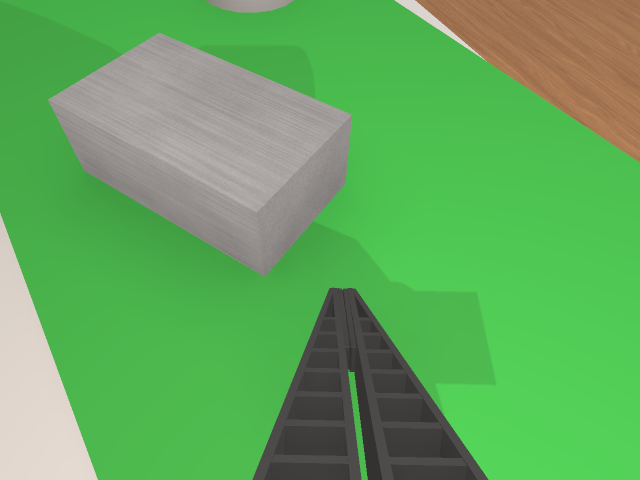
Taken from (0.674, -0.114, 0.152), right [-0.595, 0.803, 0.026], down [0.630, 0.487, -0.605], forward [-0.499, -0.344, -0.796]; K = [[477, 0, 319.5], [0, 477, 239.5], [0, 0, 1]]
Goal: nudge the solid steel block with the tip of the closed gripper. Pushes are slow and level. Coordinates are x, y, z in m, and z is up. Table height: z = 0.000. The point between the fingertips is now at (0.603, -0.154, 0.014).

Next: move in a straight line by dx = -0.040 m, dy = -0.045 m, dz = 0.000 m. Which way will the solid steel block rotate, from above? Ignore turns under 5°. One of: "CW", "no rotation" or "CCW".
CCW

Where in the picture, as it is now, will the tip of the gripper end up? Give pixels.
(306, 172)

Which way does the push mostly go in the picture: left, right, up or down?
up
